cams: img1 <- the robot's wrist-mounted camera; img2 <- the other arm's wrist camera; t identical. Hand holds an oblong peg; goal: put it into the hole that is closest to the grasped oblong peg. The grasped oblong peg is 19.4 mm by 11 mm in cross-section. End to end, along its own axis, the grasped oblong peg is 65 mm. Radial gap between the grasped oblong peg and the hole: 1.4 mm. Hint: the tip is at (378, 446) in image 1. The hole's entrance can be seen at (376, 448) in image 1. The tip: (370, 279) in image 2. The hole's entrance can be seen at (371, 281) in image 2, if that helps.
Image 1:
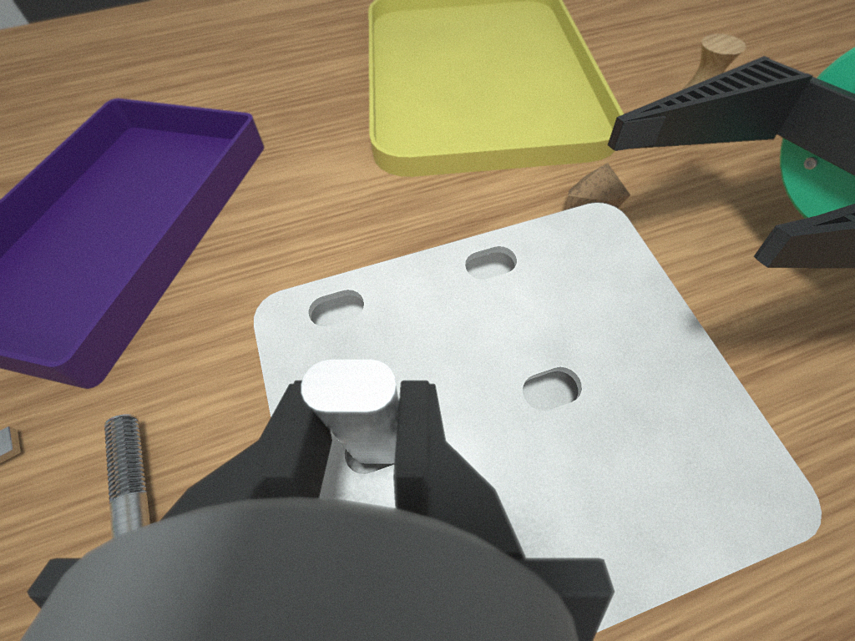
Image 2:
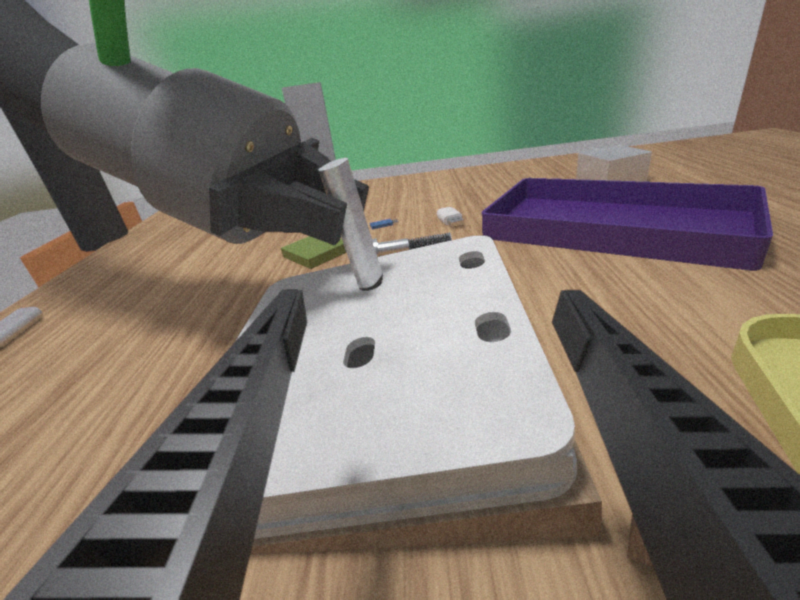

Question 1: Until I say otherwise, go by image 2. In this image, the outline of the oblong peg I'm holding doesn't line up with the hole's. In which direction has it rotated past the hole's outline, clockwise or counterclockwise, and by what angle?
Clockwise, 19°.
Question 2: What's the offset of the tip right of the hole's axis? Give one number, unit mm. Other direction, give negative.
-0.2
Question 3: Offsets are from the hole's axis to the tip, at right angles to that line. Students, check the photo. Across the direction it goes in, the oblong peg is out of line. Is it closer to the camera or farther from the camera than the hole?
Closer
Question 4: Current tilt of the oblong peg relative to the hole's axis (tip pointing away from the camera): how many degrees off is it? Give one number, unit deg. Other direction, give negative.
0
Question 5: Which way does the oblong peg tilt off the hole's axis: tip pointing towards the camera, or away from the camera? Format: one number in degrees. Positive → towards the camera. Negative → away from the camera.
0
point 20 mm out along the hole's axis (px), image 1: (370, 436)
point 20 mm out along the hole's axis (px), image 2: (361, 249)
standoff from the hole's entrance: 2.0 mm
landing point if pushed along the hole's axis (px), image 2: (371, 282)
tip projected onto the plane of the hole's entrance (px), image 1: (379, 447)
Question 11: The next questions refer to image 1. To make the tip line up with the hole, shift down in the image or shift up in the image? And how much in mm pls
0.3 mm down
